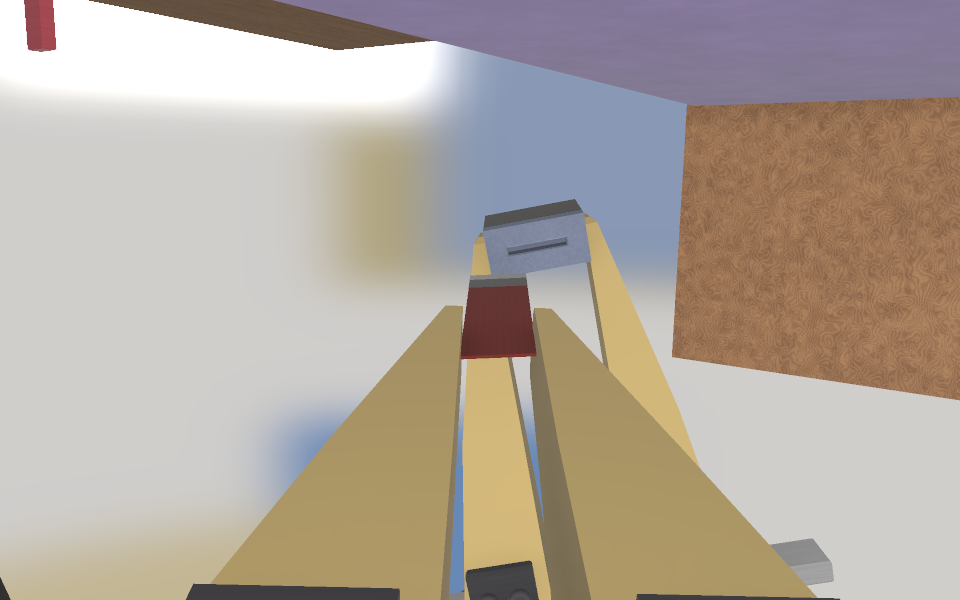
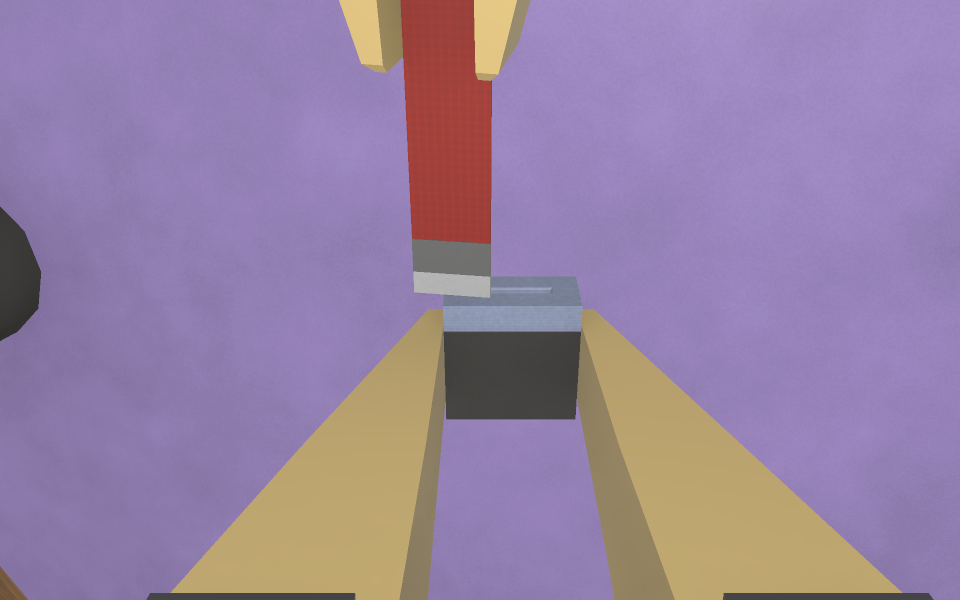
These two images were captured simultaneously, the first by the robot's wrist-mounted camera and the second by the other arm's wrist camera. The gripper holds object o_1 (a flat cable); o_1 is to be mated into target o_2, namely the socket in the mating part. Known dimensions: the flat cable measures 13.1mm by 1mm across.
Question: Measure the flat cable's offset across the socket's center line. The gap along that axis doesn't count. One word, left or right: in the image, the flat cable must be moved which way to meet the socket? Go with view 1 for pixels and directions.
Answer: right

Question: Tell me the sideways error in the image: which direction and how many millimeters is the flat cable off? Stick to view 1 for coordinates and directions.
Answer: Left, 9 mm

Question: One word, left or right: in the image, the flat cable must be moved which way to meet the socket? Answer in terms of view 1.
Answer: right

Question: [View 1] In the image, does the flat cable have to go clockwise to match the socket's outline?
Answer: No.

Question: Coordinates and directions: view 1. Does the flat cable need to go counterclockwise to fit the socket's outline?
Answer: Yes

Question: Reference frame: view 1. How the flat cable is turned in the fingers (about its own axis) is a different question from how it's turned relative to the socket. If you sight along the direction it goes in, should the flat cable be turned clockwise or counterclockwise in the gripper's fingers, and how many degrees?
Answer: Clockwise, 5 degrees

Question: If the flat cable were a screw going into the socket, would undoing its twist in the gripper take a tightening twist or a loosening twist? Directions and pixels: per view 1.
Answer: It would take a tightening twist of 5 degrees.

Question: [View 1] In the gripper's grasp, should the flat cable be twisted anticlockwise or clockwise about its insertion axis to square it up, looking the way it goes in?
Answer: Clockwise

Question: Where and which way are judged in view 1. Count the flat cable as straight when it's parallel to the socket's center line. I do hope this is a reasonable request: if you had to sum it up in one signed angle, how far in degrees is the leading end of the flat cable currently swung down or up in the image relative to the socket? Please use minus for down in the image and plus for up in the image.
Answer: +2°

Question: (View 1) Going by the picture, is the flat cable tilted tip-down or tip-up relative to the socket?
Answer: tip-up

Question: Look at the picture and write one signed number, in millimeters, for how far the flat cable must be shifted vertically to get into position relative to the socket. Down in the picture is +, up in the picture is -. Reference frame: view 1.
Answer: -7 mm
